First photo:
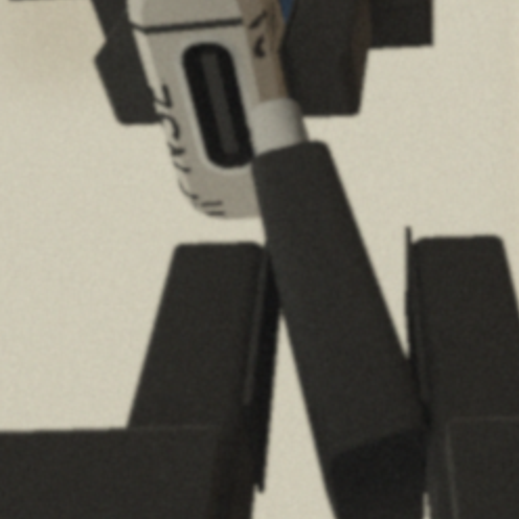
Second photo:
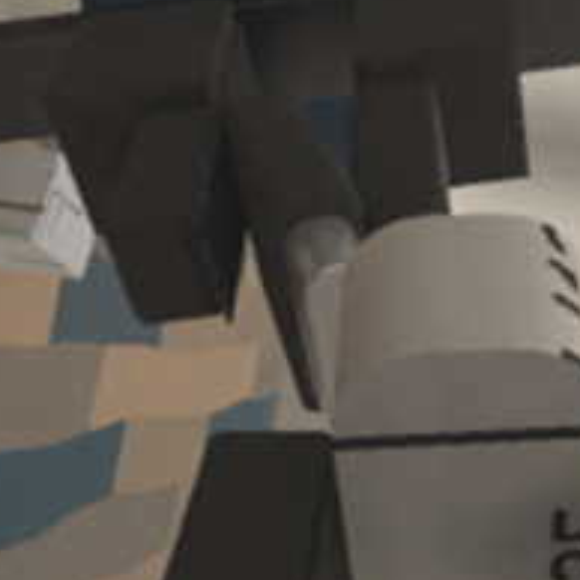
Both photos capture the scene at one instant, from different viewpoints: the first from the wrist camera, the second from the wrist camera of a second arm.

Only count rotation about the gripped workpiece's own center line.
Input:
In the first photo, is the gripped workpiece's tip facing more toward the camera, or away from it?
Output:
away

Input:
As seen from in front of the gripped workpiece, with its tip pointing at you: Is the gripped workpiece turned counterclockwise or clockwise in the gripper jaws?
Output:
clockwise

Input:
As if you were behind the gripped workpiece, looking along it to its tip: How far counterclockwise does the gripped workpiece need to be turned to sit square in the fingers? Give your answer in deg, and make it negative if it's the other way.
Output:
-2

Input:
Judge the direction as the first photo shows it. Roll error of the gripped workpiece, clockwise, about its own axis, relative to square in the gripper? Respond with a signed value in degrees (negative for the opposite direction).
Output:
-2
